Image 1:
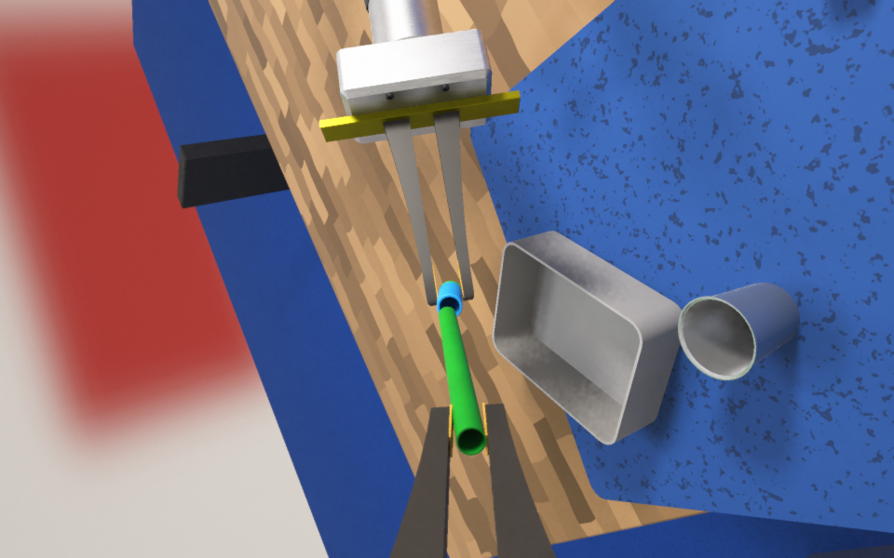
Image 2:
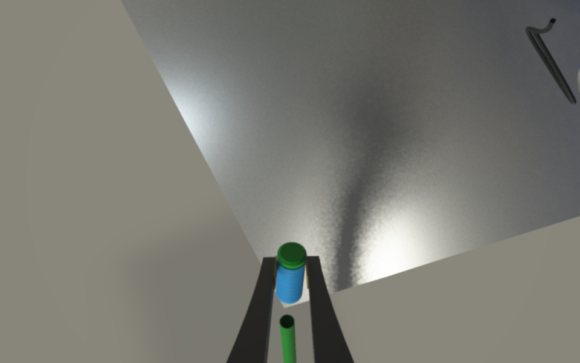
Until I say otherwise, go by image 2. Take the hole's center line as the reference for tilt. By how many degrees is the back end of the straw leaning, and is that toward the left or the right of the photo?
4°, toward the right.

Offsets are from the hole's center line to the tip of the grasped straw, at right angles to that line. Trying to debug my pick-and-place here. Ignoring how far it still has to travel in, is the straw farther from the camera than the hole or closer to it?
Closer

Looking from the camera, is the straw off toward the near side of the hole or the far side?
Near side
